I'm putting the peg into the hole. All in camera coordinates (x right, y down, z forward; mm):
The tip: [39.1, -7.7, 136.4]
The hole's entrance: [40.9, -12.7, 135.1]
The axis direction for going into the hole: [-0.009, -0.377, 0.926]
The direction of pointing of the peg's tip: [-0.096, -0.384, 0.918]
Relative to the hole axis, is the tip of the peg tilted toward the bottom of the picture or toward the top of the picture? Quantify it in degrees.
1 degree up
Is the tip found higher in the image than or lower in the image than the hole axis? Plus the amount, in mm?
5.1 mm lower
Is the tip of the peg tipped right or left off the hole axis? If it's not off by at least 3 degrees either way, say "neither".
left
